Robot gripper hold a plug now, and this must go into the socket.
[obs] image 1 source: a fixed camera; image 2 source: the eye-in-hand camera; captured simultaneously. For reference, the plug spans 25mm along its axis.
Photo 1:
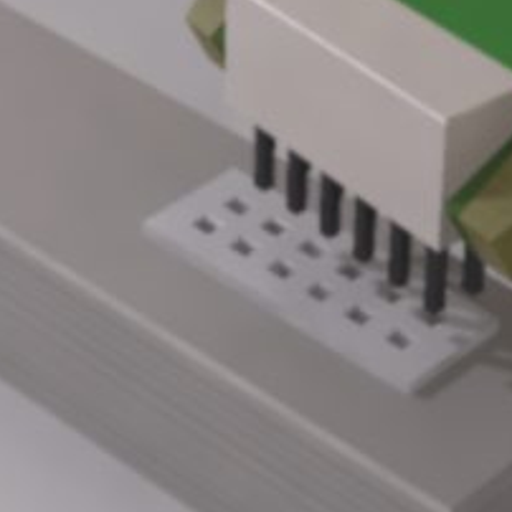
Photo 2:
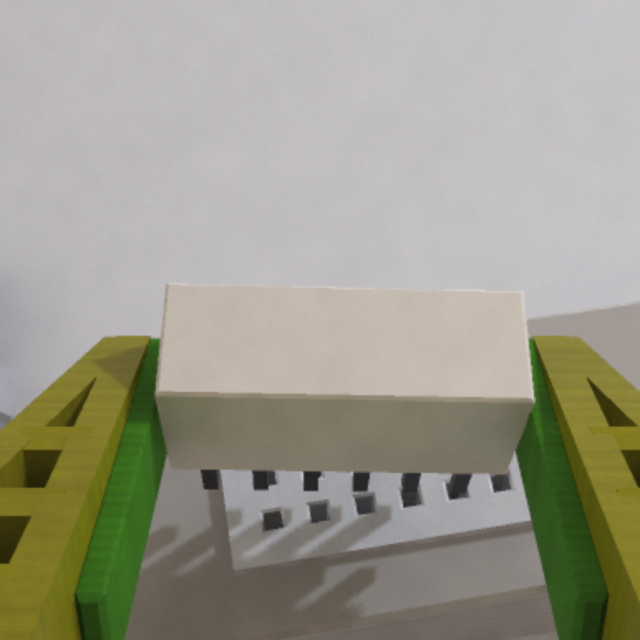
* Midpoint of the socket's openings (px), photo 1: (316, 269)
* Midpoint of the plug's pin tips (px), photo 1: (365, 236)
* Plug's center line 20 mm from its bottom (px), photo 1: (372, 71)
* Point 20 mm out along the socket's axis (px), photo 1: (333, 111)
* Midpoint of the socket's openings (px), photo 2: (383, 479)
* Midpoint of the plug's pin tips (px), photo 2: (335, 462)
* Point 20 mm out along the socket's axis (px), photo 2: (390, 400)
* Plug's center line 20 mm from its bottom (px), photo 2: (343, 368)
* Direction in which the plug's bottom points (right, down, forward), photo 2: [-0.04, 0.52, 0.85]
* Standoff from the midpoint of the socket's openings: 7.3 mm
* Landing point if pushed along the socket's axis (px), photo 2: (335, 487)
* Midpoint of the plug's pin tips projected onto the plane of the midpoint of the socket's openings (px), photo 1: (358, 293)
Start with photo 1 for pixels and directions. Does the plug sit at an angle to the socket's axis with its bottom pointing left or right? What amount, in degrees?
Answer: Right, 3.0°
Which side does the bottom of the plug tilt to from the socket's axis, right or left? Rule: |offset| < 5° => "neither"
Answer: neither
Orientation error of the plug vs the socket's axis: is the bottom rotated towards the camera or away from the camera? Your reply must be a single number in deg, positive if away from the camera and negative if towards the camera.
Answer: -0.3
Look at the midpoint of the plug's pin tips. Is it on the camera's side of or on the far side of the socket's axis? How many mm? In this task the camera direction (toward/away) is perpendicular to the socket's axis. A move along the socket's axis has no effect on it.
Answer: Camera's side, 3.0 mm
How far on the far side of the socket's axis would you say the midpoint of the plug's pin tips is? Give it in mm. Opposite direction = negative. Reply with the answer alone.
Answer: -3.0
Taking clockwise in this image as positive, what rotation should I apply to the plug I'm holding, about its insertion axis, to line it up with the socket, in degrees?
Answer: -10.0°
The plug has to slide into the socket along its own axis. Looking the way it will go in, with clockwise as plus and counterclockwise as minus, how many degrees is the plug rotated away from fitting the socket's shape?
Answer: +10.0°
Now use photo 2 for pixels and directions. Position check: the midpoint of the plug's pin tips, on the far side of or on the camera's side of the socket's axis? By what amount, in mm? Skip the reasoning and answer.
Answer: Camera's side, 1.3 mm
